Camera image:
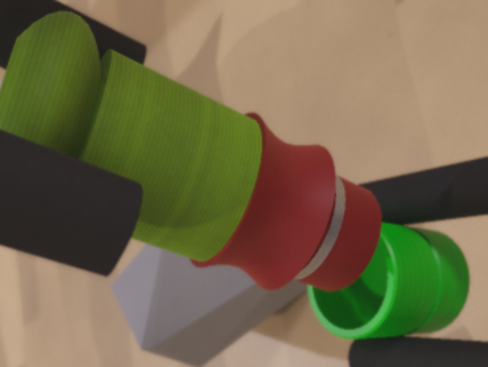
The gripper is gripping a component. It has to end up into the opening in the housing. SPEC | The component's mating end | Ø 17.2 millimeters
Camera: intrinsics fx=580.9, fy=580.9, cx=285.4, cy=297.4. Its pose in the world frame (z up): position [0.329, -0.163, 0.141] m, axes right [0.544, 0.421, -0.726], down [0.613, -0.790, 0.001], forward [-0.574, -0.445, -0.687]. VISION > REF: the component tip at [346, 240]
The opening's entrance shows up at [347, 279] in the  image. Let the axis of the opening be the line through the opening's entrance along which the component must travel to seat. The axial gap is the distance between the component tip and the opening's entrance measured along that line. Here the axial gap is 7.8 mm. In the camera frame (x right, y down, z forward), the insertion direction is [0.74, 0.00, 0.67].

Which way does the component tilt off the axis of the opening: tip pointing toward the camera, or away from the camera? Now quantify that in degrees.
Toward, 13°
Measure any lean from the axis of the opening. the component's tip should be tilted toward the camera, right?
no
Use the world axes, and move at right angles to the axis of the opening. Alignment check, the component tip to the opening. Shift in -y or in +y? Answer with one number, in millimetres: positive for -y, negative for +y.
8.7
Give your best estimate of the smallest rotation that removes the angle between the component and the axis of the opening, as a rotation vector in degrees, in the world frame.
[6, 19, 0]
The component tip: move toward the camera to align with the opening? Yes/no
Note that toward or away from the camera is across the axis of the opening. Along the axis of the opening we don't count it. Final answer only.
No
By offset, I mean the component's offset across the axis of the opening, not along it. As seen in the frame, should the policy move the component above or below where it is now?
Below
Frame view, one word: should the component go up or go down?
down
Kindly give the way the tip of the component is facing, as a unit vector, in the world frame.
[0.34, -0.08, -0.94]
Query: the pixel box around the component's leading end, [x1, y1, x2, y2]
[316, 192, 381, 289]
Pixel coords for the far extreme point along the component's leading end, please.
[318, 243]
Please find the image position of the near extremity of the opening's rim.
[387, 283]
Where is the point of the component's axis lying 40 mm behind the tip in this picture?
[98, 139]
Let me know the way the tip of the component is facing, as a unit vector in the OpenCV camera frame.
[0.83, 0.27, 0.49]
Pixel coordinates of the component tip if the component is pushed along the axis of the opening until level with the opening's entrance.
[377, 243]
